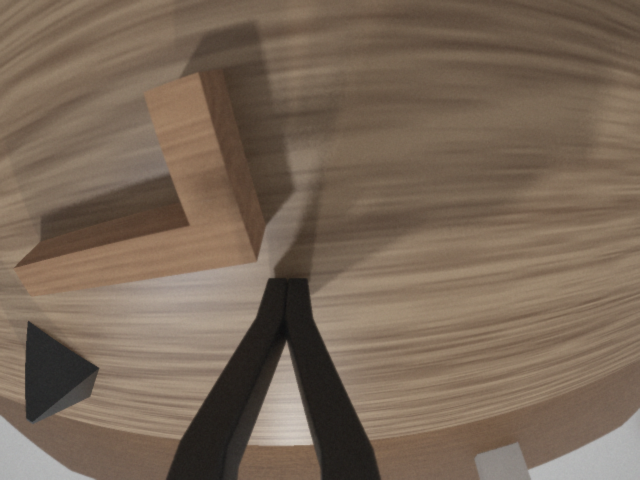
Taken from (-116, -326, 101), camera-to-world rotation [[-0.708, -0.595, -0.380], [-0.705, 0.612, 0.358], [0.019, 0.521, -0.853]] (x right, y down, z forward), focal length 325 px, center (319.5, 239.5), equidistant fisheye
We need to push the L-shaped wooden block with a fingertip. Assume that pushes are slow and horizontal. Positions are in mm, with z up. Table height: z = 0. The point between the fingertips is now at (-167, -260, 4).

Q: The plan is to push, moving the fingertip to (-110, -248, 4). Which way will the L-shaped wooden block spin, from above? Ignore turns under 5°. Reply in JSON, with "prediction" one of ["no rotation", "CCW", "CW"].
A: {"prediction": "CCW"}

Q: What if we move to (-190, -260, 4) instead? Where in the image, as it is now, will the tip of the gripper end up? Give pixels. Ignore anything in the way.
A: (329, 320)

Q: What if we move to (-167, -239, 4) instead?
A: (256, 318)

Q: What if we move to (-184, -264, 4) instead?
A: (326, 308)
